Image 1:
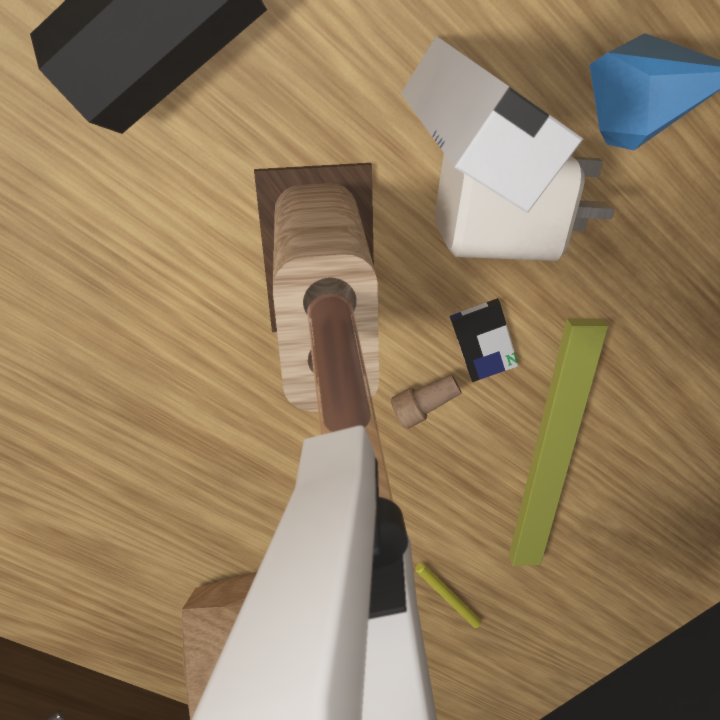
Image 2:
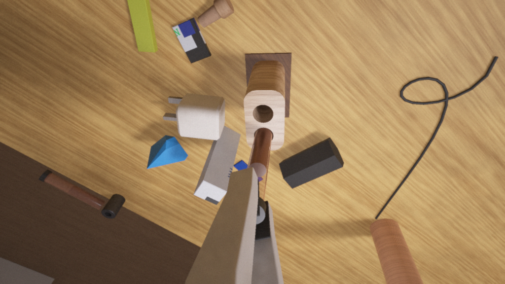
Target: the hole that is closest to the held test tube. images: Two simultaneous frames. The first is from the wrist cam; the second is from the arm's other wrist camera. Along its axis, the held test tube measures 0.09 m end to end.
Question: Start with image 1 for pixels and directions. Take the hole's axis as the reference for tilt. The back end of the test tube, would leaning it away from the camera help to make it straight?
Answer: No
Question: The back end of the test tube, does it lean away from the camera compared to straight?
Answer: Yes
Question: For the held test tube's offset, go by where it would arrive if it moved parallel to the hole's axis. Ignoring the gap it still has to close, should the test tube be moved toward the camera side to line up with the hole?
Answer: Yes
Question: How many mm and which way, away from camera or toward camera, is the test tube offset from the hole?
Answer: 2.2 mm away from the camera.
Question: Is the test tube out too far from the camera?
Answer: Yes
